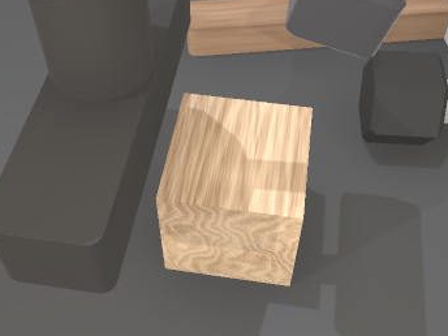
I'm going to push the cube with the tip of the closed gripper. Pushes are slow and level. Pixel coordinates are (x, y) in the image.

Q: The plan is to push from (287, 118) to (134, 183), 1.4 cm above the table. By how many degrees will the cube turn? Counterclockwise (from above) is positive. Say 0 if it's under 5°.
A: 34
